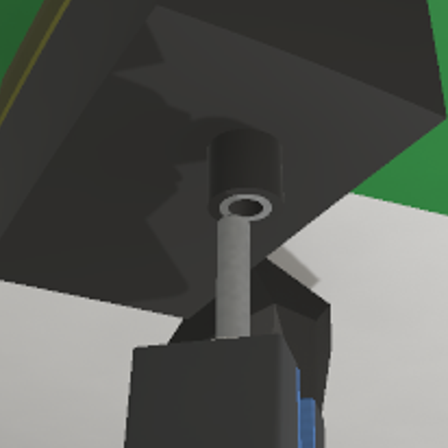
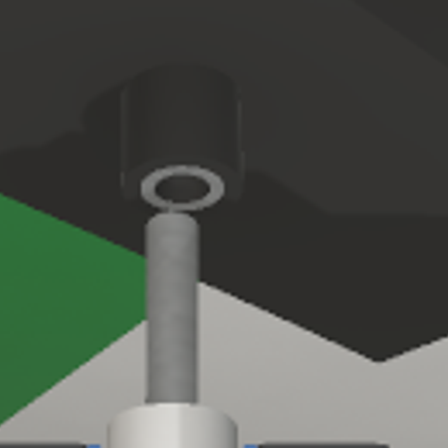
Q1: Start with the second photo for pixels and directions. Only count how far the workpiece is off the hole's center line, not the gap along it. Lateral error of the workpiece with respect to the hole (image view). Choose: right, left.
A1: Left

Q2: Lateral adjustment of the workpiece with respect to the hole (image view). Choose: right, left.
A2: Right

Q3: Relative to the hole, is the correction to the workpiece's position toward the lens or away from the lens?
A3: Toward the lens
